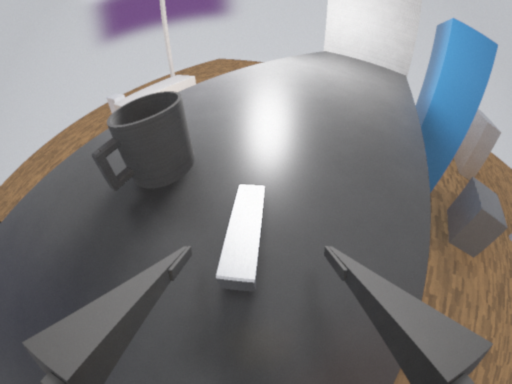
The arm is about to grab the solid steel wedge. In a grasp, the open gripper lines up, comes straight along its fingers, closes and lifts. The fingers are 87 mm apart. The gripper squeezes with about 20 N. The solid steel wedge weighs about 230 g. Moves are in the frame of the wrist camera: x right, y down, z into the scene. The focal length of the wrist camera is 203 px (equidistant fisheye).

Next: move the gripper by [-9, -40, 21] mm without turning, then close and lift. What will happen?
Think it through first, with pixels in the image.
Open fingertips: [187, 190] and [305, 190]
Their height above the table: 34 mm
Way in: clear.
Between the pads: nothing. They close 23 mm to the side of it.
Answer: The fingers miss it, and close on air.

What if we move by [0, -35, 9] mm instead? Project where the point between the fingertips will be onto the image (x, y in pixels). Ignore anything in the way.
[257, 196]

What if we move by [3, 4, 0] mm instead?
[262, 258]
